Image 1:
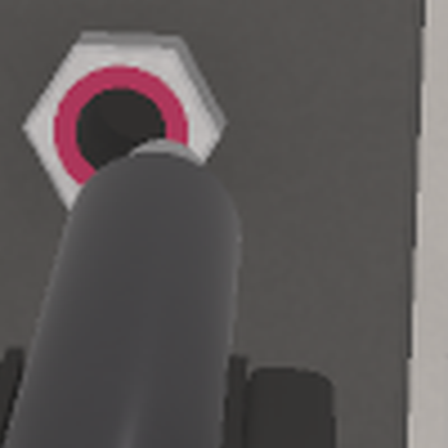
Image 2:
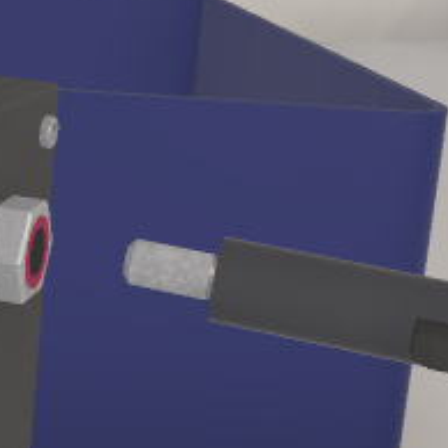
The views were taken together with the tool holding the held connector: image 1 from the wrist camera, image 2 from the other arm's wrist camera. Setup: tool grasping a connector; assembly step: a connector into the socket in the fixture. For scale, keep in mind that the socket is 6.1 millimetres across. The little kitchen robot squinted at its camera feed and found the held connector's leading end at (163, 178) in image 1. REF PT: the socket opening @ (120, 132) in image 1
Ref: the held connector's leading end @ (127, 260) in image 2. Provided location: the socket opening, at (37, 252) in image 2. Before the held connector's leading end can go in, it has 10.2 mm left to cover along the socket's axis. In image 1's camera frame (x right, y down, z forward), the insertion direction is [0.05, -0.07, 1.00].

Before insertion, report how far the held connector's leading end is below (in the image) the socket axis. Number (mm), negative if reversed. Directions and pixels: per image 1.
0.5

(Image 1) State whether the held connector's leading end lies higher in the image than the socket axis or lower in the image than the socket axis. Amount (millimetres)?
lower, 0.5 mm

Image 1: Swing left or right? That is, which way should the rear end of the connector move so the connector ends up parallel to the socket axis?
left

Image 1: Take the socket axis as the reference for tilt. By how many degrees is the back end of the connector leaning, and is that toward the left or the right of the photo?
3°, toward the right.

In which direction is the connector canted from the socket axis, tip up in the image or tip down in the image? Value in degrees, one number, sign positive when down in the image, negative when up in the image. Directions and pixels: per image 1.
-3

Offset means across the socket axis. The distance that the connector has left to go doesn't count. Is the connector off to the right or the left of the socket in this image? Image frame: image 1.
The right

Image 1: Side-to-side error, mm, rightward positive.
3.9 mm
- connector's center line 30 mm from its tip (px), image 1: (131, 356)
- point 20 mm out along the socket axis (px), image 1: (79, 211)
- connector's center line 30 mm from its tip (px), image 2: (379, 312)
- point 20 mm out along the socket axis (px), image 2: (200, 279)
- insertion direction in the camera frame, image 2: [-0.94, -0.14, 0.30]
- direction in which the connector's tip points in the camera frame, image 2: [-0.95, -0.18, 0.24]
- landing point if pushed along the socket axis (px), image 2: (46, 247)
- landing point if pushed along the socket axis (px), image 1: (180, 140)
